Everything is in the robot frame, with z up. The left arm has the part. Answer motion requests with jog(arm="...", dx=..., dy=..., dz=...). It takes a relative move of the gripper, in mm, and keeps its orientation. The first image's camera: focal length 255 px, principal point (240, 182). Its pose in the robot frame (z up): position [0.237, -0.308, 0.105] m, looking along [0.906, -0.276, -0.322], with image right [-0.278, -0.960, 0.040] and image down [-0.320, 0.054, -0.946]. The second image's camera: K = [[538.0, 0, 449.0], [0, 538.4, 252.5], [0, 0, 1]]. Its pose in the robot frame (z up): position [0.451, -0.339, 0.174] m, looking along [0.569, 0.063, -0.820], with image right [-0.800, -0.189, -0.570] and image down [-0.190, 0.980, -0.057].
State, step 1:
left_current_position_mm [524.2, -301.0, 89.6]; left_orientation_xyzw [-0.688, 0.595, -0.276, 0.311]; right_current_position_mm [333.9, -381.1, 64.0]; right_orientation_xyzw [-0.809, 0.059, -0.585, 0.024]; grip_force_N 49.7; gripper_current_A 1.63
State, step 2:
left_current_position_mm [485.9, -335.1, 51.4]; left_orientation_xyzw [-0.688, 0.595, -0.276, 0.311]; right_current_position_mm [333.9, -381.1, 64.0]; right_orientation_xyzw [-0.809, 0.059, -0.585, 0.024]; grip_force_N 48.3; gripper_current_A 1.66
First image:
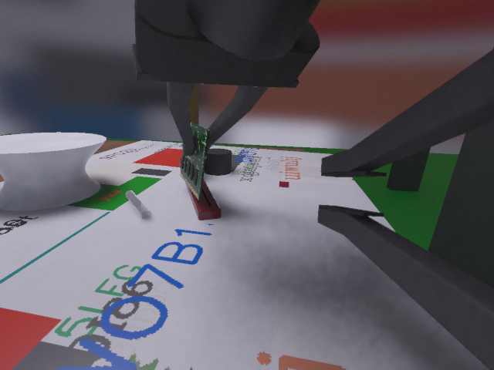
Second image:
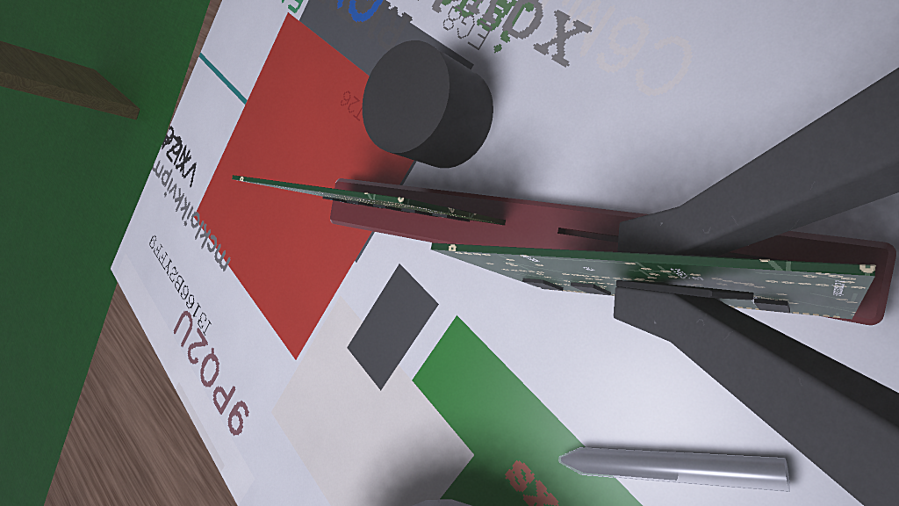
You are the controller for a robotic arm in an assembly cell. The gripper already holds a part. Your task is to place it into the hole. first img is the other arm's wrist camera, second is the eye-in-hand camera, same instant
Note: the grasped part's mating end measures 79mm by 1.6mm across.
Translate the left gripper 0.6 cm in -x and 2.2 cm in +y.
jog(arm="left", dx=-6.0, dy=22.0, dz=0.0)
